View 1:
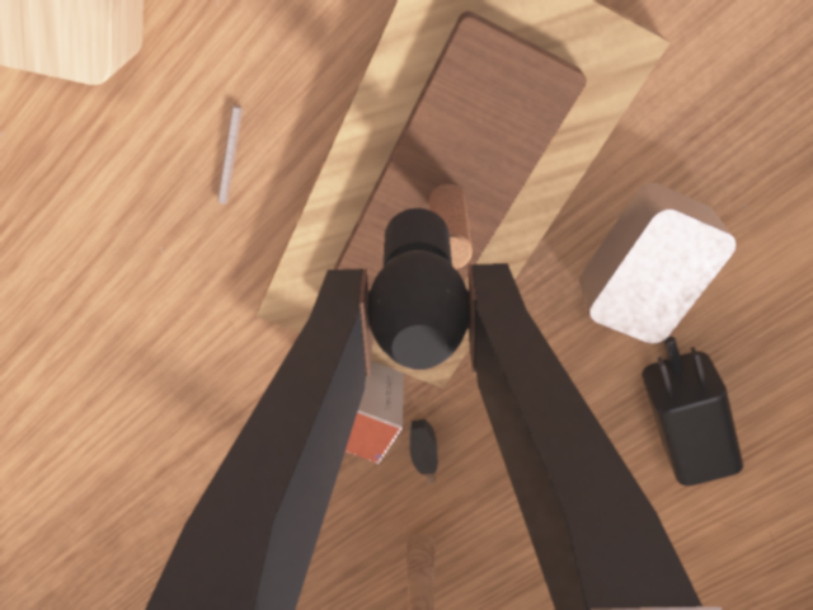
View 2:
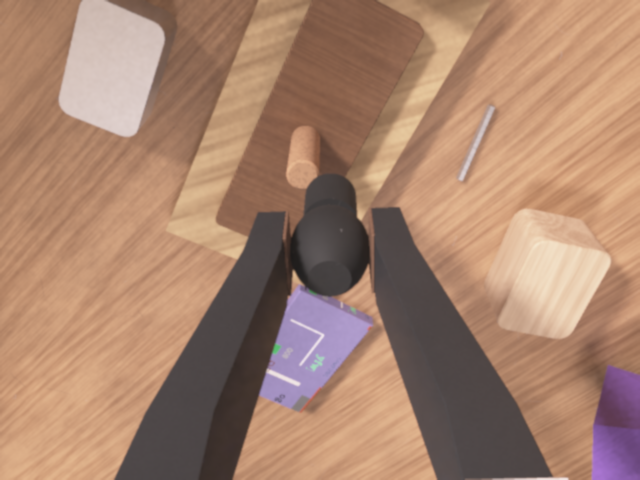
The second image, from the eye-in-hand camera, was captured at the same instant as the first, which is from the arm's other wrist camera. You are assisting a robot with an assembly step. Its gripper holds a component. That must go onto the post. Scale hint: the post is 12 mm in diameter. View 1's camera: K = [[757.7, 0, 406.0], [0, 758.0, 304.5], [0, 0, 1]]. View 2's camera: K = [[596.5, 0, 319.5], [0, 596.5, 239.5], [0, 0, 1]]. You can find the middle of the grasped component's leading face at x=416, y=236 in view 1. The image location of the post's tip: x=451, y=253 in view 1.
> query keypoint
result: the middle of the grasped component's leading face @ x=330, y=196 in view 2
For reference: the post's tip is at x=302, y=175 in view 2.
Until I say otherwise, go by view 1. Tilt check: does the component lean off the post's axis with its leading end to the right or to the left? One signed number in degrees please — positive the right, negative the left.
-1
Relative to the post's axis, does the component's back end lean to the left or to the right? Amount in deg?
Right, 1 deg
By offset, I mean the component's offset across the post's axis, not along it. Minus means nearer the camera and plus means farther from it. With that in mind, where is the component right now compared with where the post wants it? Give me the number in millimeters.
-7.4 mm
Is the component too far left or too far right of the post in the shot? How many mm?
Left, 9.9 mm
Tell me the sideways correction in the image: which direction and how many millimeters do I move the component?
Right, 9.9 mm
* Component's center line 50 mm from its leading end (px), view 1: x=419, y=339
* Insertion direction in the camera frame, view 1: [0.01, -0.55, 0.84]
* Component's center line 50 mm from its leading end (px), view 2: x=329, y=272
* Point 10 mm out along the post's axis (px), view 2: x=301, y=187
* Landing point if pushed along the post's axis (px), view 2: x=330, y=192
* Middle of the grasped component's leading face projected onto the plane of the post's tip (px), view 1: x=416, y=232
